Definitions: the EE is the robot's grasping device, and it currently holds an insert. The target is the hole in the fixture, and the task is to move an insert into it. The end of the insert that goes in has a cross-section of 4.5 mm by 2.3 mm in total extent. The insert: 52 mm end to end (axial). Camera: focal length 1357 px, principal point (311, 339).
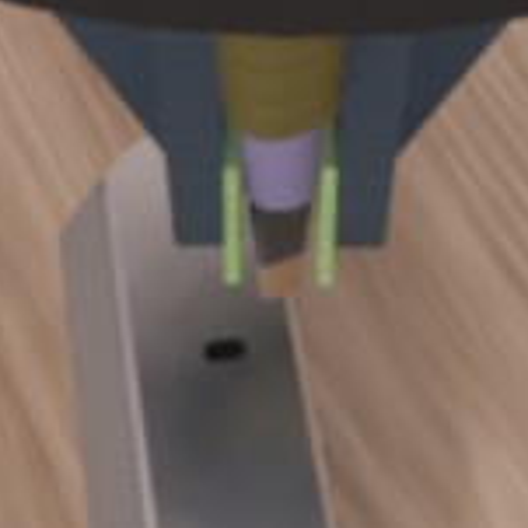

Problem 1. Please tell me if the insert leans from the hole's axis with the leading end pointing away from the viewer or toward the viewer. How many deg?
0 deg

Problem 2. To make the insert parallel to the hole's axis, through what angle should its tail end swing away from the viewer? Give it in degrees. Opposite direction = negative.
0

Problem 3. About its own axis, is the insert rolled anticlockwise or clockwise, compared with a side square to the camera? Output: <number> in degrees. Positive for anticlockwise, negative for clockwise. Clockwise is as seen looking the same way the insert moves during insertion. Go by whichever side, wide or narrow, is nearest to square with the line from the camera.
24

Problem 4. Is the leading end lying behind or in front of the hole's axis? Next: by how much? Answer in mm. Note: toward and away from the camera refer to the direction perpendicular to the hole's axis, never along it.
Behind, 1.4 mm

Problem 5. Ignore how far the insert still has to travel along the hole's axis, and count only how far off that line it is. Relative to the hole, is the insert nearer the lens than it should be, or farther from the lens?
Farther

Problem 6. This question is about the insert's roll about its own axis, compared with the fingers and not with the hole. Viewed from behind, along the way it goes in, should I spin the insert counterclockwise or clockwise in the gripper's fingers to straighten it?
clockwise

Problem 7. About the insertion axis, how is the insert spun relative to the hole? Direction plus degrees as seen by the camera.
CCW 14°

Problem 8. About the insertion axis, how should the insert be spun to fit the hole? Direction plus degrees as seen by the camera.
CW 14°

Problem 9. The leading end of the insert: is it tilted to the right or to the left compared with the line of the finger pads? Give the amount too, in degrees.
0 deg
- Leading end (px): (280, 286)
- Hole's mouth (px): (224, 350)
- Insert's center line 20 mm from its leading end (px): (280, 183)
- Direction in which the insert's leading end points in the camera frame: [-0.02, 0.44, 0.90]
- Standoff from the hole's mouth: 11.7 mm
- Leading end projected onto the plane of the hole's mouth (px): (280, 336)
